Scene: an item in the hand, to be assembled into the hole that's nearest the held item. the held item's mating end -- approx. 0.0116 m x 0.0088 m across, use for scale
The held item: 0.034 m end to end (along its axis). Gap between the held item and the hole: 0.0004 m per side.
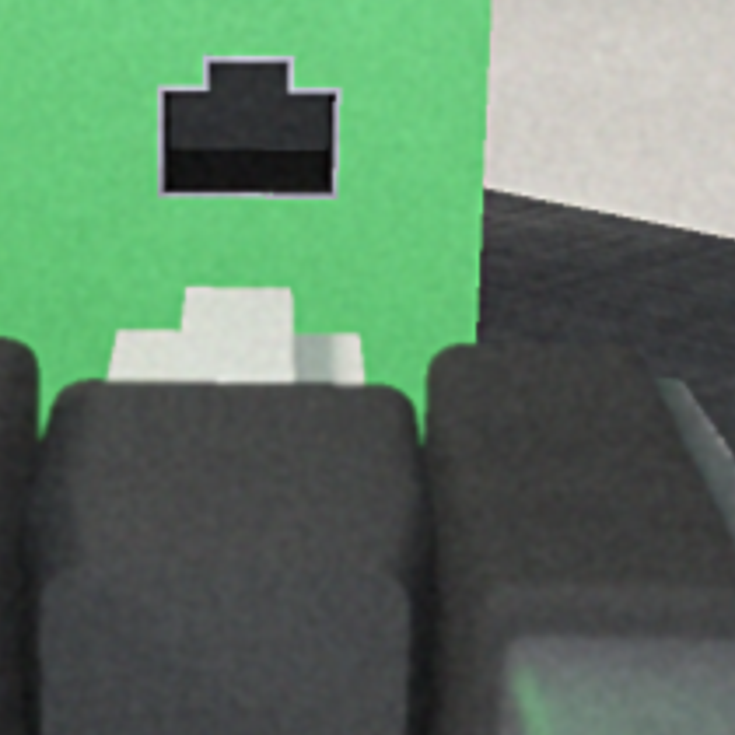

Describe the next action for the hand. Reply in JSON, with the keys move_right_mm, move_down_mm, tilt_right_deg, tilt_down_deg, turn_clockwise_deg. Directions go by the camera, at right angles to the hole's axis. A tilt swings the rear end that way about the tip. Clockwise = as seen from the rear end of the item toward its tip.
{"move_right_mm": 0.0, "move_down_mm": -0.2, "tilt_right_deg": 0, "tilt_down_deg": 0, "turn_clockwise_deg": 0}
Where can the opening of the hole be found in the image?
(247, 142)
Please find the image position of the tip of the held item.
(237, 396)
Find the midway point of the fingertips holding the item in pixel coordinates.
(230, 556)
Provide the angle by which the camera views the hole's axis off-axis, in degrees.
12°
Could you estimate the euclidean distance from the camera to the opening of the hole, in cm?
17.4 cm
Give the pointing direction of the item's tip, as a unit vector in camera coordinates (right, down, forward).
[0.02, -0.35, 0.94]
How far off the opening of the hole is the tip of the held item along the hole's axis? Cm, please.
Hard to tell from nearly end-on: about 5.40 to 7.20 cm. A side view would settle it.
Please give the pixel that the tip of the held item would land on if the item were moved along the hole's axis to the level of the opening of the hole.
(248, 145)
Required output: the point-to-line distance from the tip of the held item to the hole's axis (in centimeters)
0.02 cm
